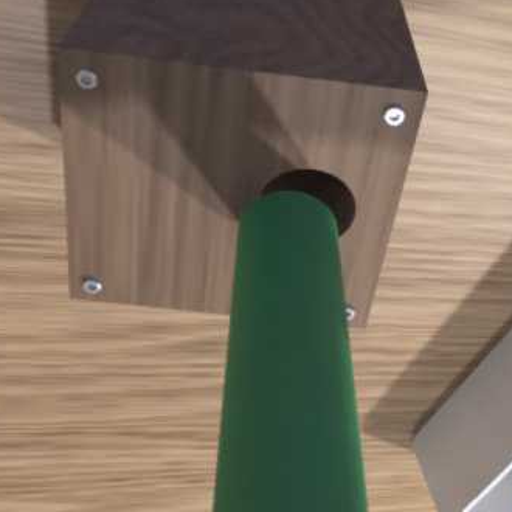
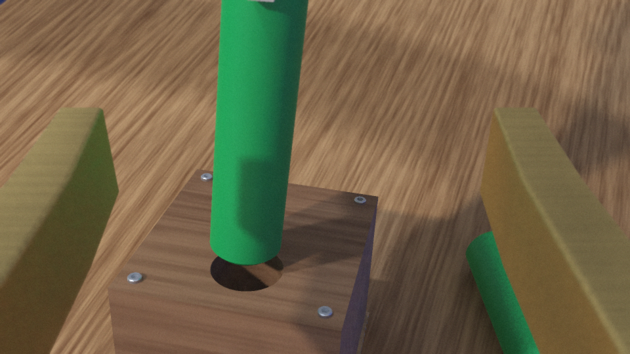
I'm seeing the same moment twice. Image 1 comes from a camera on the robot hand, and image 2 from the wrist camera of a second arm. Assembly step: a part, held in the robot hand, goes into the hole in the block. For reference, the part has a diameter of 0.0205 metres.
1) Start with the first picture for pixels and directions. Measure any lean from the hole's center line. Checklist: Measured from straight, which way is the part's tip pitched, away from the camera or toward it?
The tip is pitched 4° away from the camera.
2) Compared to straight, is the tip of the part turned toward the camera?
No
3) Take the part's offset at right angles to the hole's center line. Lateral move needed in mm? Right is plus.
3.8 mm
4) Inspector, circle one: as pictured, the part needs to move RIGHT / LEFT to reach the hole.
Right
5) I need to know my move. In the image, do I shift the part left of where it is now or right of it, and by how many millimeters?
Right of it, 3.8 mm
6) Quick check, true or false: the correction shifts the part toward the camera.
True
